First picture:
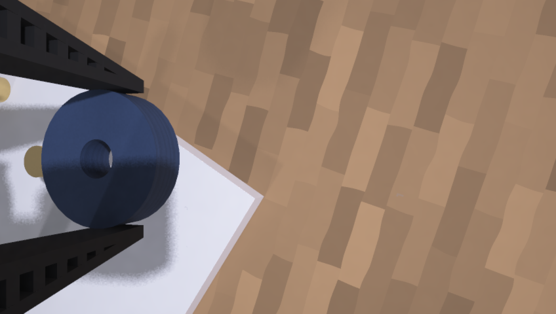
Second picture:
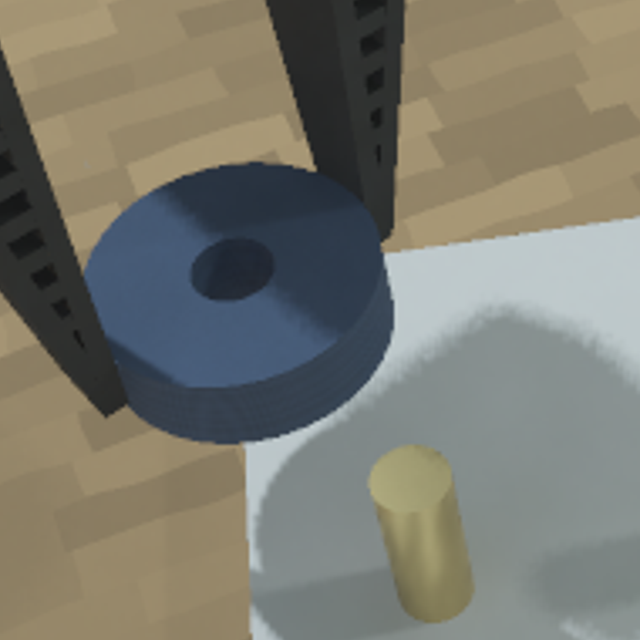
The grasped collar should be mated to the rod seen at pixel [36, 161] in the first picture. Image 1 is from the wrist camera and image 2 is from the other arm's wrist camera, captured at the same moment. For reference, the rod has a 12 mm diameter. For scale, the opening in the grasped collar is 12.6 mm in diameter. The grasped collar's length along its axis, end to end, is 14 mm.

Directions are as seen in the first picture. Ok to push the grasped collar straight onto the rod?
Not yet. Shift the grasped collar 1 mm down in the image and 39 mm away from the camera. Then guide it straight on.

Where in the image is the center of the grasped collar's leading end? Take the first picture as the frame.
[124, 159]

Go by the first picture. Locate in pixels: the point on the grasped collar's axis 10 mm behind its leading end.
[104, 159]

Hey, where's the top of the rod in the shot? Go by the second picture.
[410, 478]

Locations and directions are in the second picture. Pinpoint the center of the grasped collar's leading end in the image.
[251, 328]

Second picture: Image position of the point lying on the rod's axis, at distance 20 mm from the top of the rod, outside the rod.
[390, 393]

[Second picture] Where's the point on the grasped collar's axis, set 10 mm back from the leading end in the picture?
[237, 286]

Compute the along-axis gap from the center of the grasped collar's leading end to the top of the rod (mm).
0 mm

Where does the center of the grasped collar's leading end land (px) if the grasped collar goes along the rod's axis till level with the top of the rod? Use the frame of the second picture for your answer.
[251, 329]

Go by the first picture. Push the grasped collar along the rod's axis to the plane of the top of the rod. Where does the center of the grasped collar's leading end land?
[124, 159]
